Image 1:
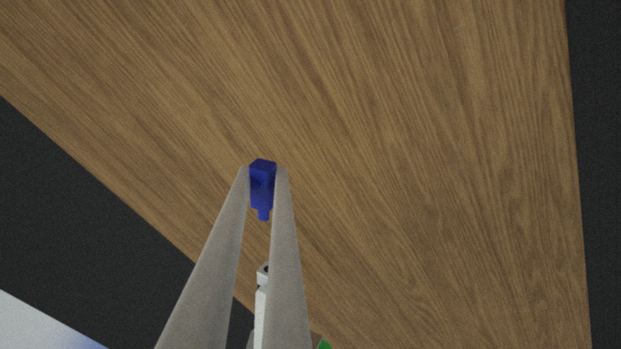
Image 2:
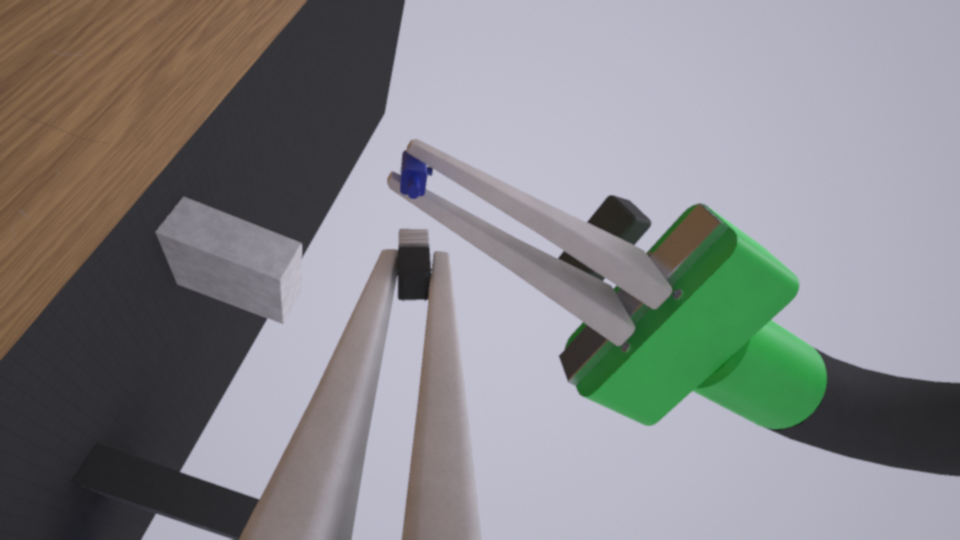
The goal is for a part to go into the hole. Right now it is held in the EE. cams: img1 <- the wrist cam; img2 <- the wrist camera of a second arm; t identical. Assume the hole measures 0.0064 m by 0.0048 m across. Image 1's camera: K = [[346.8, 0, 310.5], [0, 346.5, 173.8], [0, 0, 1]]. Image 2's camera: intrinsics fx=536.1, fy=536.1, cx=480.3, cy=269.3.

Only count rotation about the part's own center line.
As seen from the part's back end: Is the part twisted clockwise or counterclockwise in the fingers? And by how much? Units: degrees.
24° clockwise
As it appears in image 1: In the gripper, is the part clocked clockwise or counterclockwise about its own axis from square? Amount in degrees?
24° clockwise
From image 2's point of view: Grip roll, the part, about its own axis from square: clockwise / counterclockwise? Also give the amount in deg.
24° counterclockwise
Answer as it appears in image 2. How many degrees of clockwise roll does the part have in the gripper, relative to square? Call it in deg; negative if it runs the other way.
-24
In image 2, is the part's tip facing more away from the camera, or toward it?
toward
